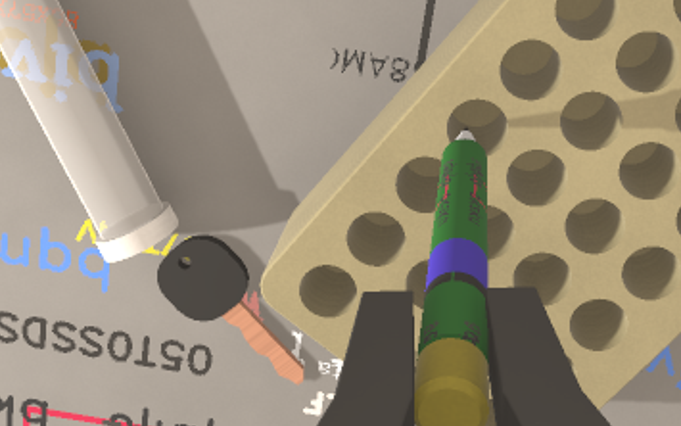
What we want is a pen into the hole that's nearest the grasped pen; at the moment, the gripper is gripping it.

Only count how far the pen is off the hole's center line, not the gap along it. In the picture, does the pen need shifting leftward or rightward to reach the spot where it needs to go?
It needs shifting rightward.
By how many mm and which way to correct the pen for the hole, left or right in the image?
2.6 mm right
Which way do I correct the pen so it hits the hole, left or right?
right
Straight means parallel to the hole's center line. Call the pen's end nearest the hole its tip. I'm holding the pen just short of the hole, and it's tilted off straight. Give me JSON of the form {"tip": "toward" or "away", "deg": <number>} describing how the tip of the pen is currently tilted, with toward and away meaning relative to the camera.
{"tip": "toward", "deg": 2.0}
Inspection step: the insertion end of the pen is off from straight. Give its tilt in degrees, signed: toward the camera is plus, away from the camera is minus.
2.0°
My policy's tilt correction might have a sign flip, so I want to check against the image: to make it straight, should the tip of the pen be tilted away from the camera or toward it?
The tip should be tilted away from the camera.
